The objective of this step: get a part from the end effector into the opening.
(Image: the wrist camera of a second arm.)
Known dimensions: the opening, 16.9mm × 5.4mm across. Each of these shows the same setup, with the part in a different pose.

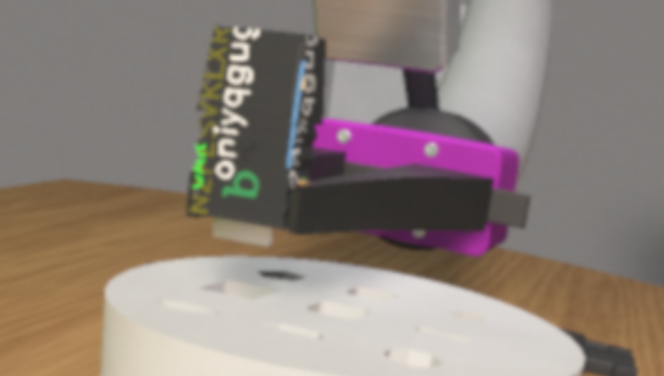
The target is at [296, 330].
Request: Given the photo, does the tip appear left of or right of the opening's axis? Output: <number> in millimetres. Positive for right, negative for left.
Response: -15.9
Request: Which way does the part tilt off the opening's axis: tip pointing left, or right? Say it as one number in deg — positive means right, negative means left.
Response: -1
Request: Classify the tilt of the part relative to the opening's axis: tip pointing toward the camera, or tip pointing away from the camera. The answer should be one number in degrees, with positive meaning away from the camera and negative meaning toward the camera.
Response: 0
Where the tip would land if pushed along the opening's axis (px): [236, 317]
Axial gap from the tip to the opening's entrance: 21.0 mm

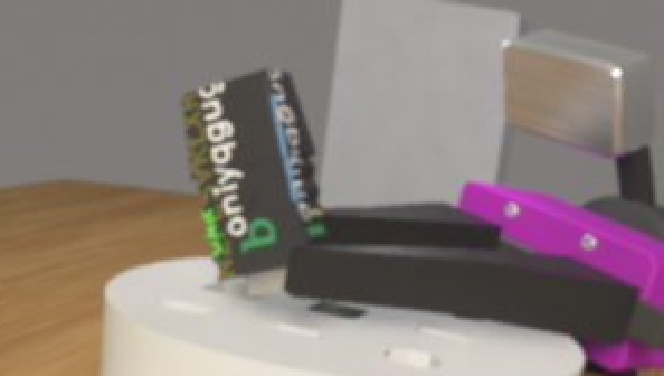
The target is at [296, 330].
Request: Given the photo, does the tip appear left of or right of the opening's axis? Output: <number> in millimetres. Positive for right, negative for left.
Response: -5.1
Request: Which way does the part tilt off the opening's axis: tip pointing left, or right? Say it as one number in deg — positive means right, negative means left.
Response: 19
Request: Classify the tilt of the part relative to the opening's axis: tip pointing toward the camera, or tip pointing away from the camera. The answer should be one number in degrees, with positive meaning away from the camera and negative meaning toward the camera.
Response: -10
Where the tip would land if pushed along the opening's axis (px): [276, 329]
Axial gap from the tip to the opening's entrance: 10.3 mm

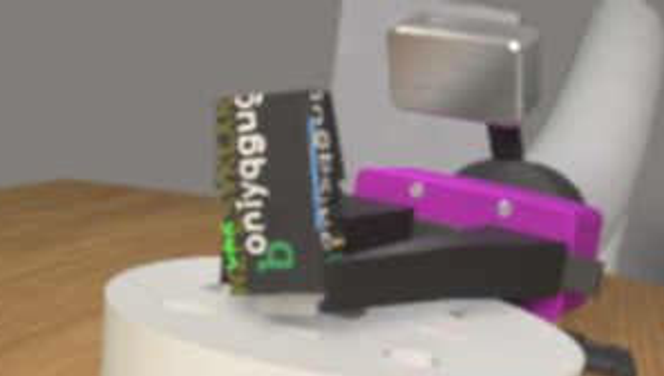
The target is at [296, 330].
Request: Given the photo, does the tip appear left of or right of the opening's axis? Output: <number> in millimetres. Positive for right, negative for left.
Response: -2.0
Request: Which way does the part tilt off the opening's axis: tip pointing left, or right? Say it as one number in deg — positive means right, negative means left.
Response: 11
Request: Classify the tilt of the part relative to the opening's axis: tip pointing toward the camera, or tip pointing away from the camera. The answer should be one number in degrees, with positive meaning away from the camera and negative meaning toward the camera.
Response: -4
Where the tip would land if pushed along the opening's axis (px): [287, 335]
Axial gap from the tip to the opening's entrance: 5.8 mm
